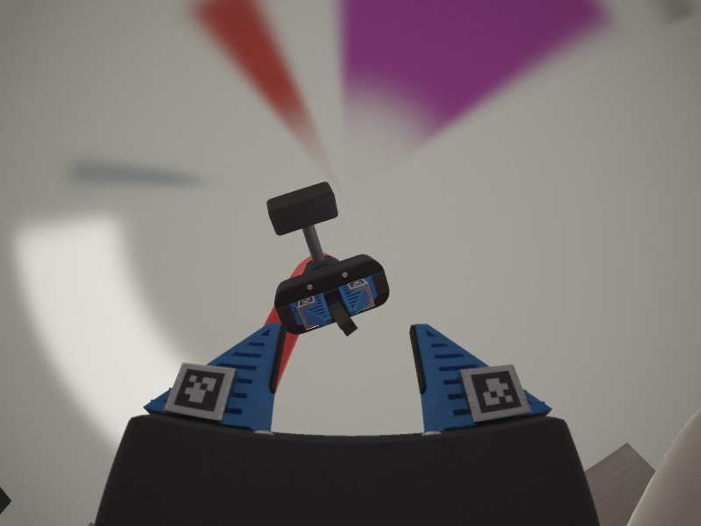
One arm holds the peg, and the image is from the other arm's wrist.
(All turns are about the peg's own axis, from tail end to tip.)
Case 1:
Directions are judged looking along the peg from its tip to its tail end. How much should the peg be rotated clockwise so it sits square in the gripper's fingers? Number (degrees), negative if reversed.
18
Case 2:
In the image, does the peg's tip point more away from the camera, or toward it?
toward
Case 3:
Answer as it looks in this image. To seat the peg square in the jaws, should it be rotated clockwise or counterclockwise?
clockwise
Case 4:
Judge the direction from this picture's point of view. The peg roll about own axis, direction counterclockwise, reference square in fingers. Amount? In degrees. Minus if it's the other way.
18
